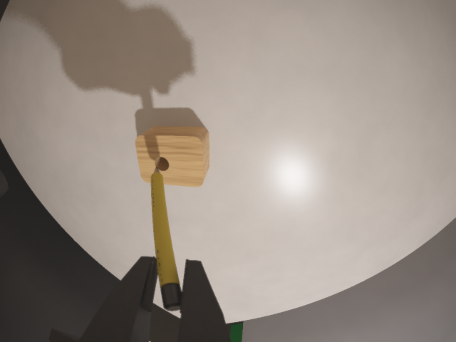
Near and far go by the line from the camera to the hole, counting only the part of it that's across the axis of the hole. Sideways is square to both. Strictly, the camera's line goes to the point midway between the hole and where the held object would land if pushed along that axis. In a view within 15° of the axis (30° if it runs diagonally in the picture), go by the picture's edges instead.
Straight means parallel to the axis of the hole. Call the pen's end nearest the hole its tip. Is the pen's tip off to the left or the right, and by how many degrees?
The left, 23°

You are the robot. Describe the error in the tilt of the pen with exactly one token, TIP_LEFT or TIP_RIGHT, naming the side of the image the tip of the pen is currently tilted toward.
TIP_LEFT

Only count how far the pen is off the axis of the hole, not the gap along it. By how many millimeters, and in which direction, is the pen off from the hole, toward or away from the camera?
2.2 mm away from the camera

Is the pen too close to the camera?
No.

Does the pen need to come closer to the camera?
Yes.

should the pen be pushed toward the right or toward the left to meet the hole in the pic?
toward the right

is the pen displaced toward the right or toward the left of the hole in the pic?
toward the left
